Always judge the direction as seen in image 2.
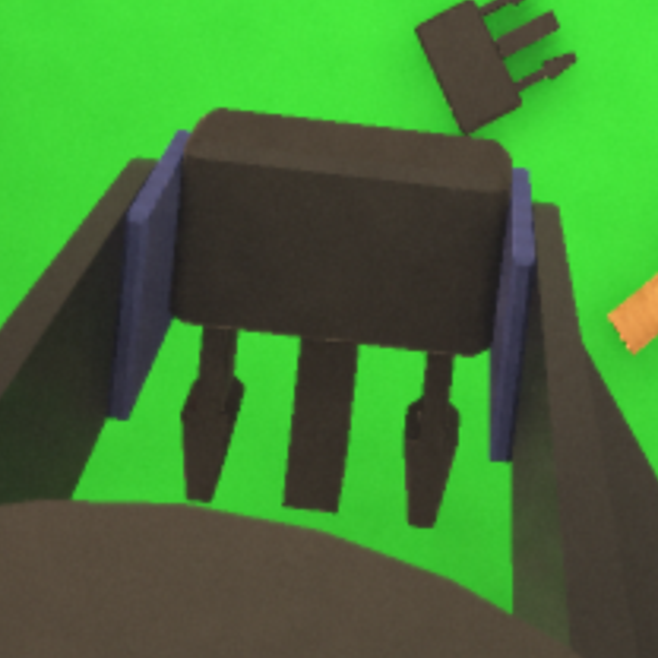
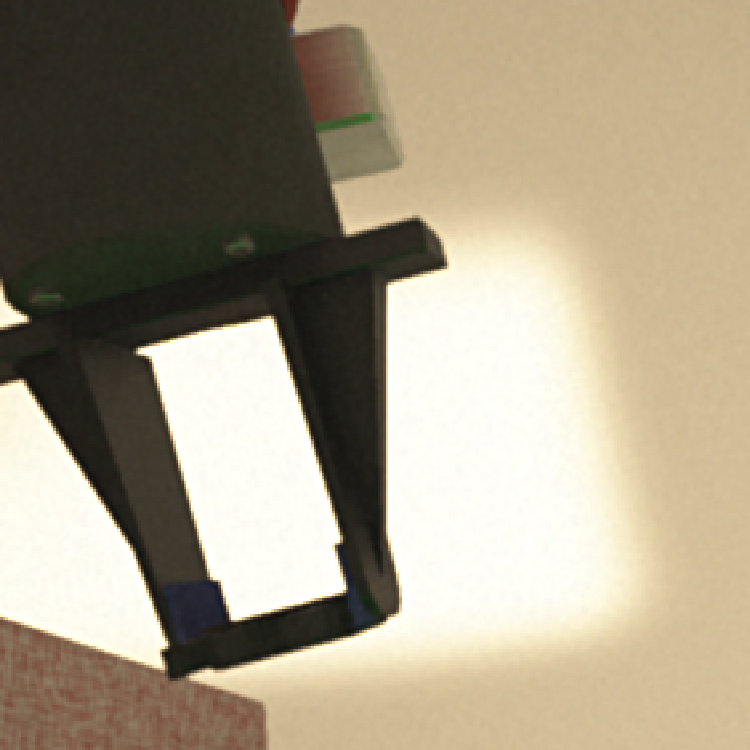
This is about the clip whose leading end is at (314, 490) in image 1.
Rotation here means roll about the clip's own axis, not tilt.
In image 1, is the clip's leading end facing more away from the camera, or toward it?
Away
